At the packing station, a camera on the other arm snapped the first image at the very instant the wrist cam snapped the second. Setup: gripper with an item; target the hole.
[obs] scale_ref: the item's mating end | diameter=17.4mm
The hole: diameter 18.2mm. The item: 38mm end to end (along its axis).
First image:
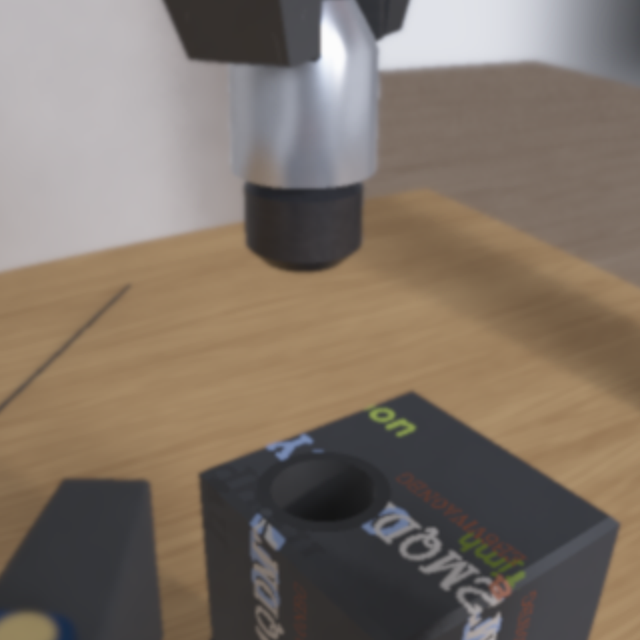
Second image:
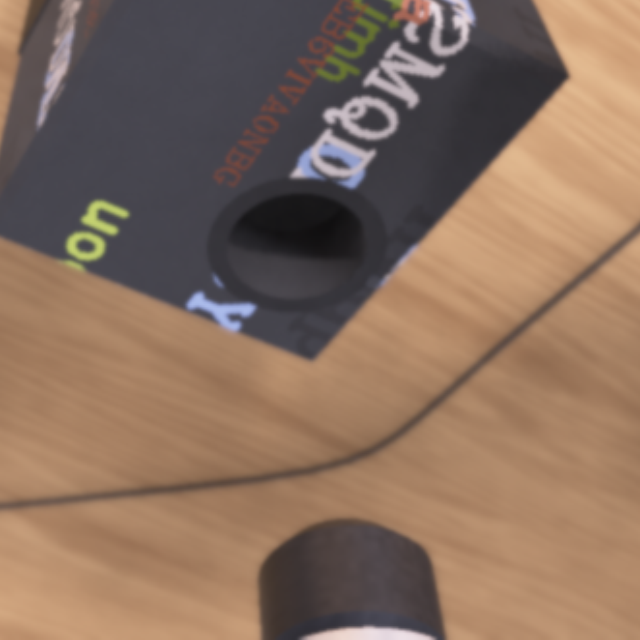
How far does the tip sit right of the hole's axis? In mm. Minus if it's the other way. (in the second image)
+1.2

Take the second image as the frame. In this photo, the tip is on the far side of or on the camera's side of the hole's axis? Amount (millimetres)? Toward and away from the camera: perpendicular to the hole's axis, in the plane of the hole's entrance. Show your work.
The second image: tip at x=342, y=554, hole at x=296, y=247
The first image: tip at x=303, y=257, hole at x=323, y=489
Let g be the gap along the axis, d the offset away from the second image's camera, and s the offset to the right in the second image
s ≈ 1.2 mm
In the second image it looks 31.0 mm out along the axis: 0.67 g + 0.75 d = 31.0
In the first image it looks -3.6 mm across the axis (right is positive): -0.96 d - 0.27 s = -3.6
Solving: g = 42.4 mm, d = 3.4 mm
Final answer: far side, 3.4 mm

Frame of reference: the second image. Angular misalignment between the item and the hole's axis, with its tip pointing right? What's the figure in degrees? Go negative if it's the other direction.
0

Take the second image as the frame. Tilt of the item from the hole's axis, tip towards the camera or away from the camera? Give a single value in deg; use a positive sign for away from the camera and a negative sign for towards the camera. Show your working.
If it were straight, the item would be seen about 57° from end-on
It's seen about 57° from end-on
Its back end leans 57 - 57 = 0°
Final answer: 0
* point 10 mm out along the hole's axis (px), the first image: x=324, y=441
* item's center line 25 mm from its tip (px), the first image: x=303, y=91
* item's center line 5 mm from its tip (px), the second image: x=347, y=599
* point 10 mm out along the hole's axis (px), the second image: x=302, y=302
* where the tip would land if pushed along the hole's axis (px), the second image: x=308, y=266
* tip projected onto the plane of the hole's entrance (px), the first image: x=302, y=490

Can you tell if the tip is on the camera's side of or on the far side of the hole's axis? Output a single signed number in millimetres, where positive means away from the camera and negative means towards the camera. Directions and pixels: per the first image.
-0.2
